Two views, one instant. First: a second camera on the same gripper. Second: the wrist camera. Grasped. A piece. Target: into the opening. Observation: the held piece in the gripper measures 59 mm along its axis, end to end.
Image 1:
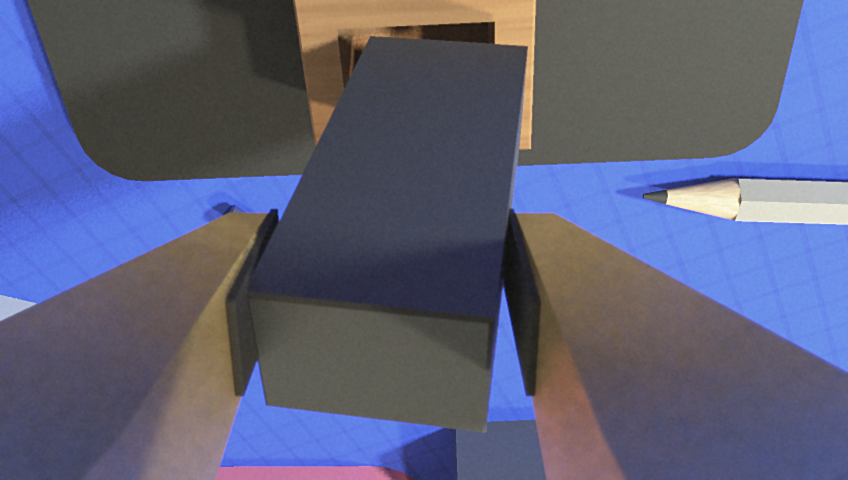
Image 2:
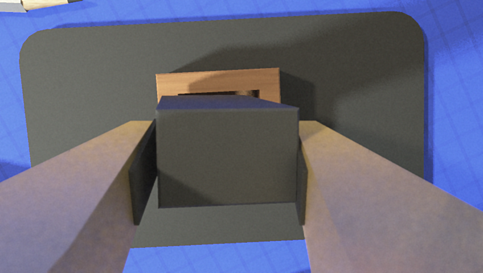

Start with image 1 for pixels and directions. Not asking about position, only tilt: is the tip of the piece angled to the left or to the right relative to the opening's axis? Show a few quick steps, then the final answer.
Tip at (447, 88)
50 mm back along its center line: (387, 304)
If it were straight, that would be at (456, 304)
The difference has a component of 69.2 px to the left
At about 9.33 px/mm, that's 69.2 / 9.33 = 7.4 mm
Its rear end leans asin(7.4 / 50) = 9° that way, so its tip points to the right
=> Right

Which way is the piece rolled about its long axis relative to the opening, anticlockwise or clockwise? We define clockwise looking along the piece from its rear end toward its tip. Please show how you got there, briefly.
Across its tip, its midline runs from (375, 83) to (521, 94)
Matched to the opening, that would run from (376, 87) to (521, 90)
So it's rolled about 3° clockwise
=> Clockwise

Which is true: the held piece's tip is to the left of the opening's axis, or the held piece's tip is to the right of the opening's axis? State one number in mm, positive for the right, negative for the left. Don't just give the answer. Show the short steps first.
Tip at (447, 88), opening at (418, 76)
Gap along the axis ≈ 5.2 mm
Pushed straight in, it lands at (447, 74)
Its miss has a component of 28.5 px to the right
Scale that way ≈ 6.22 px/mm
Offset = 28.5 / 6.22 = 4.6 mm
=> 4.6

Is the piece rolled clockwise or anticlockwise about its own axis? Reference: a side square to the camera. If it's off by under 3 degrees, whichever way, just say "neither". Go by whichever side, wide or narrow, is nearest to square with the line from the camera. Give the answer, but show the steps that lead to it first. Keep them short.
Across its tip, its midline runs from (375, 83) to (521, 94)
Square to the camera, that would run from (377, 68) to (518, 108)
So it's rolled about 13° anticlockwise
=> Anticlockwise

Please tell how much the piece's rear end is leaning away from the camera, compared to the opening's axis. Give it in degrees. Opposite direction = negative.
1
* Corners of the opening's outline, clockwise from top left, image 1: (336, 29), (495, 21), (494, 119), (348, 126)
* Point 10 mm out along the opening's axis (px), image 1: (418, 105)
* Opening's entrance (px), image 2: (220, 120)
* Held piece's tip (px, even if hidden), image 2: (203, 123)
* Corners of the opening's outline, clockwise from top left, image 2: (177, 93), (259, 89), (262, 146), (181, 150)
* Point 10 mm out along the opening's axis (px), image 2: (218, 123)
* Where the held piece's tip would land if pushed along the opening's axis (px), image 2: (205, 121)

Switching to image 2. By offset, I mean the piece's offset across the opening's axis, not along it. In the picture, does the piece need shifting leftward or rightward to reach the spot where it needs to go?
It needs shifting rightward.

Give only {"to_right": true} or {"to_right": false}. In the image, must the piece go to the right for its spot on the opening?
{"to_right": true}
